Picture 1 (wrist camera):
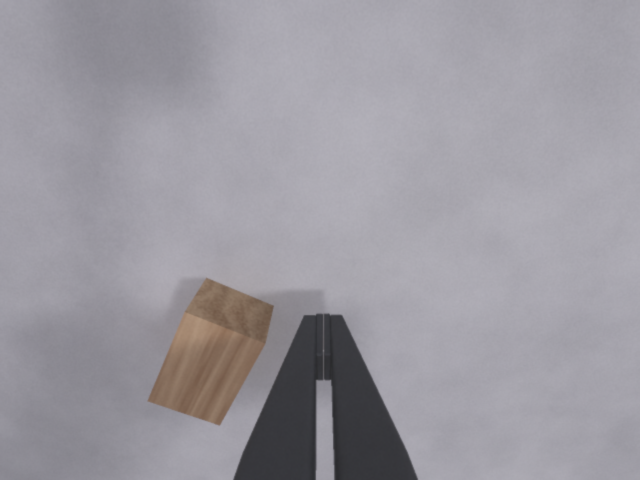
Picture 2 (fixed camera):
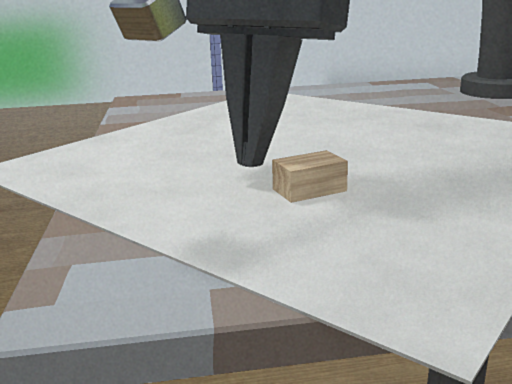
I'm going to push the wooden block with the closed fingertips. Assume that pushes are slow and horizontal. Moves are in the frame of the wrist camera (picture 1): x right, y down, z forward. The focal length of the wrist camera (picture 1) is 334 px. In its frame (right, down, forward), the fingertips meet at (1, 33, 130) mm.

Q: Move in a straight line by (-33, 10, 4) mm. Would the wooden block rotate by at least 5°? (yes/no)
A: yes
